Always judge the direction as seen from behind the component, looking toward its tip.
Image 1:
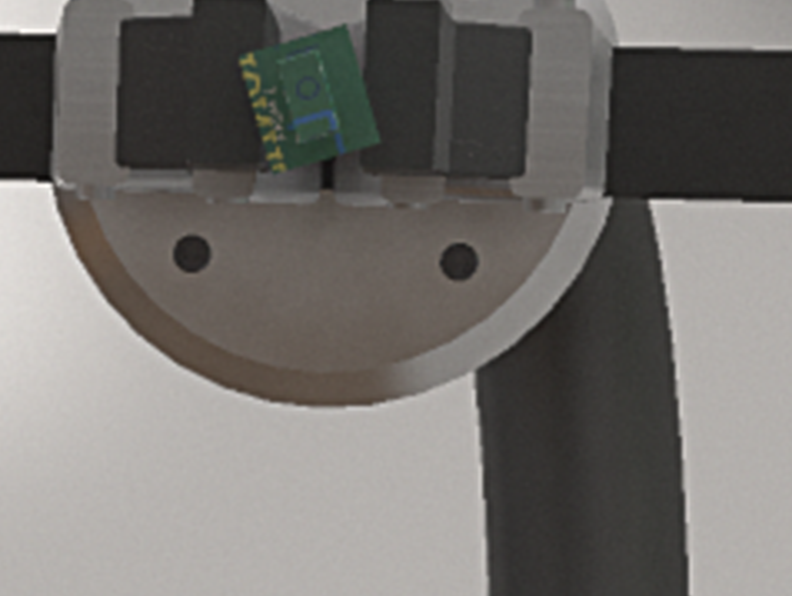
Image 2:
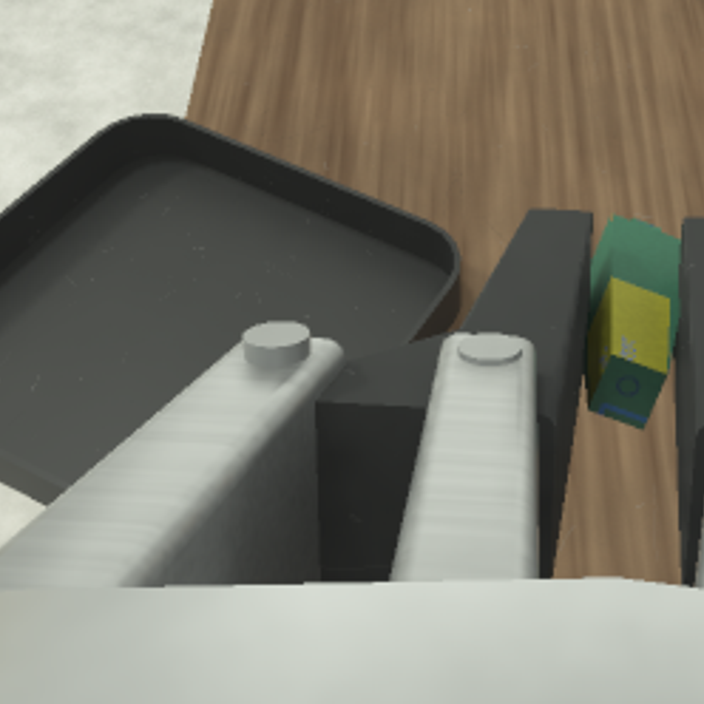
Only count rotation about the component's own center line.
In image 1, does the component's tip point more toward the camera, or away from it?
Toward

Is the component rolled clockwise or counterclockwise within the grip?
Clockwise
